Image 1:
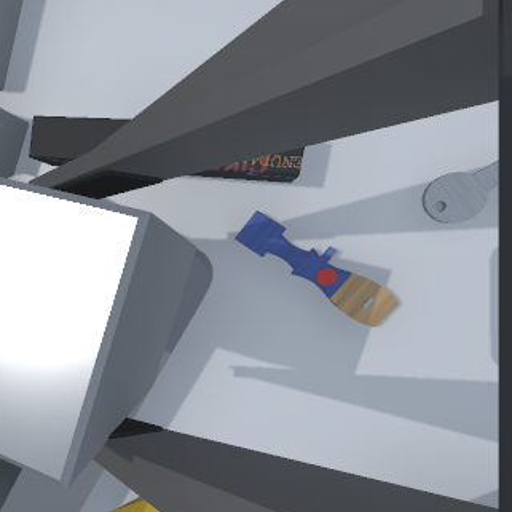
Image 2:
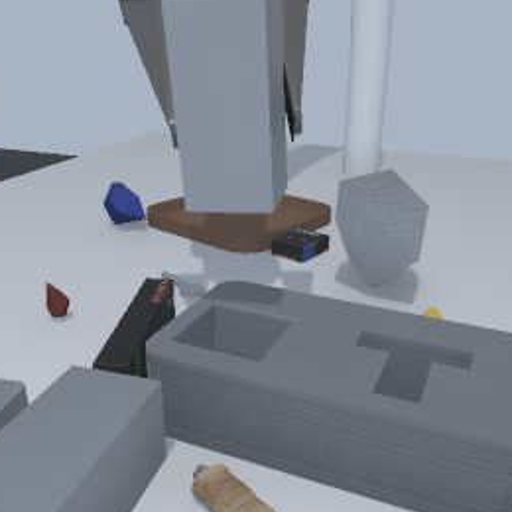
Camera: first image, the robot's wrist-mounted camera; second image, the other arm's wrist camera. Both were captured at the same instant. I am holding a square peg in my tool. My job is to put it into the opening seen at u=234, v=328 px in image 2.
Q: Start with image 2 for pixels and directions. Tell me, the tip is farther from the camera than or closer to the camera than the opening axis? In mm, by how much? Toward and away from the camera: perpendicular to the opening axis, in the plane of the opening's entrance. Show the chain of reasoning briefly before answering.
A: Image 2: tip at (239, 201), opening at (234, 328)
Image 1: tip at (105, 297), opening at (53, 273)
Let g be the gap along the axis, d the offset away from image 2's camera, and s the offset to the right in image 2
s ≈ 1.8 mm
In image 2 it looks 62.1 mm out along the axis: 0.89 g + 0.46 d = 62.1
In image 1 it looks -13.6 mm out along the axis: 0.32 g - 0.92 d + 0.23 s = -13.6
Solving: g = 52.5 mm, d = 33.5 mm
Answer: 33.5 mm farther

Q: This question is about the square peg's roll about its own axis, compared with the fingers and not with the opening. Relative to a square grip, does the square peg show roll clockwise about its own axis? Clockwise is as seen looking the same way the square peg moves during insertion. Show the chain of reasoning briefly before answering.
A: Across its tip, its midline runs from (201, 200) to (278, 201)
Square in the fingers, that would run from (199, 204) to (278, 198)
So it's rolled about 17° clockwise
Answer: Yes

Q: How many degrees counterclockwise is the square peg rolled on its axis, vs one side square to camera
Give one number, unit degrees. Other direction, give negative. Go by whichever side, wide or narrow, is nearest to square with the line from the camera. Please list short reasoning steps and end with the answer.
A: Across its tip, its midline runs from (201, 200) to (278, 201)
Square to the camera, that would run from (199, 203) to (278, 198)
So it's rolled about 14° clockwise
Answer: -14

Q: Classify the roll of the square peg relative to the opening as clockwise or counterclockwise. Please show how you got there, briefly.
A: Across its tip, its midline runs from (201, 200) to (278, 201)
Matched to the opening, that would run from (204, 198) to (276, 203)
So it's rolled about 12° counterclockwise
Answer: Counterclockwise

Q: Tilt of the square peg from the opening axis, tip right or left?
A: Right

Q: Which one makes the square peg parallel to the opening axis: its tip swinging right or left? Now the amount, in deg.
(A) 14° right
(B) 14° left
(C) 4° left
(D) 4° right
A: C
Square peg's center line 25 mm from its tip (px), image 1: (82, 299)
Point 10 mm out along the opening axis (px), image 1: (45, 275)
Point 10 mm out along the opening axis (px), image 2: (234, 310)
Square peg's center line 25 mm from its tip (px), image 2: (235, 147)
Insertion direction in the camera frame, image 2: [-0.03, 0.88, 0.48]
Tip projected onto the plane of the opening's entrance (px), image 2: (238, 299)
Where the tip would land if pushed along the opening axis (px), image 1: (136, 282)
